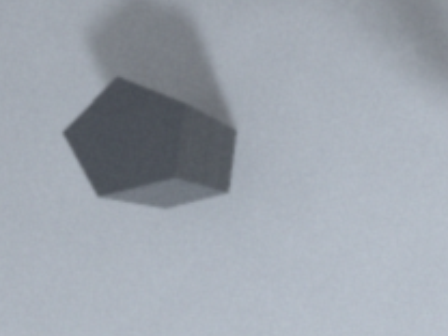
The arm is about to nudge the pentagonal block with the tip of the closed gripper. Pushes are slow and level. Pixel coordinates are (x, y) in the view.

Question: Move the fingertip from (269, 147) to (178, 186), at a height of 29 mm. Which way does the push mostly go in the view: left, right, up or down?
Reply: left

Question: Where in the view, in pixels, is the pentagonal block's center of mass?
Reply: (161, 148)

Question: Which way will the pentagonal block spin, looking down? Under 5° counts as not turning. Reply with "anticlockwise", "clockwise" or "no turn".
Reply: clockwise
